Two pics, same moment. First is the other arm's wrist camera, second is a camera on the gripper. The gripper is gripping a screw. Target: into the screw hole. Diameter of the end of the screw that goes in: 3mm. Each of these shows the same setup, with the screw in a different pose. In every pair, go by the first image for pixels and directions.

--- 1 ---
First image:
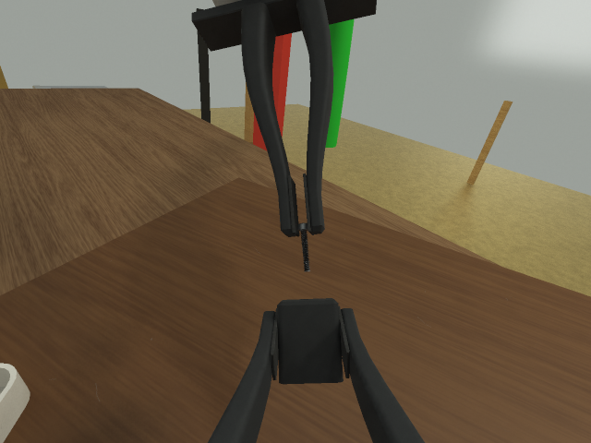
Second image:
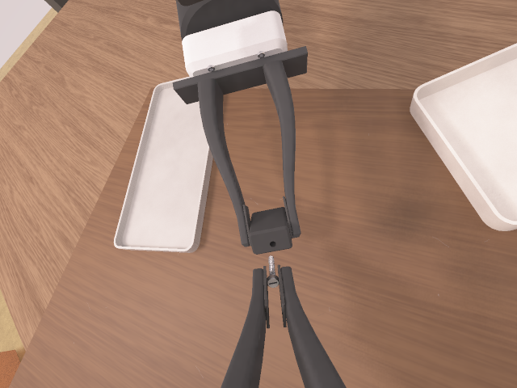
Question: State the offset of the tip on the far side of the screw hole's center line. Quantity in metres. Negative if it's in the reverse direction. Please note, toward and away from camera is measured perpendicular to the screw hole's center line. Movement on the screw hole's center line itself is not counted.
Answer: 0.0012
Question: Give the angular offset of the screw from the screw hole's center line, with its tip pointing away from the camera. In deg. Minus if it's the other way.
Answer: 0

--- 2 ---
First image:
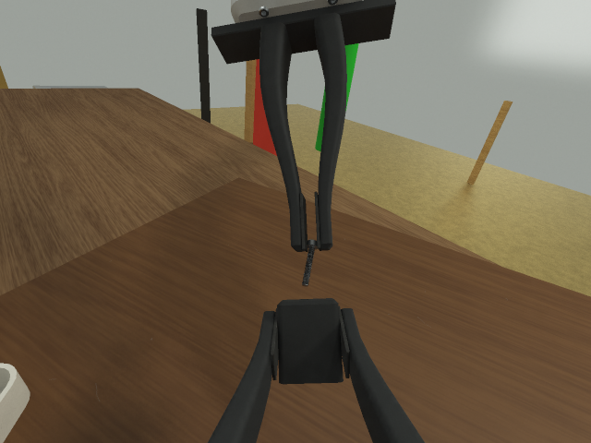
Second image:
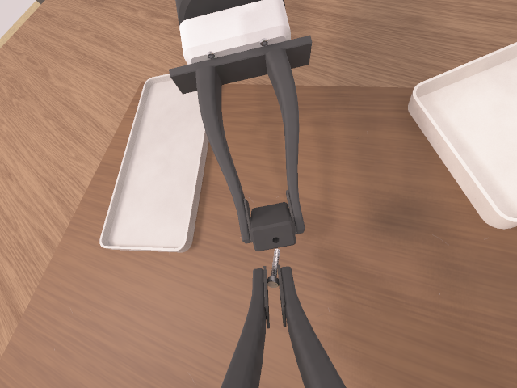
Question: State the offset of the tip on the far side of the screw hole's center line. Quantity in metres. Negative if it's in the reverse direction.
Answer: 0.0028
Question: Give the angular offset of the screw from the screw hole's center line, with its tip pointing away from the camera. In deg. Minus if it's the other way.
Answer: -16
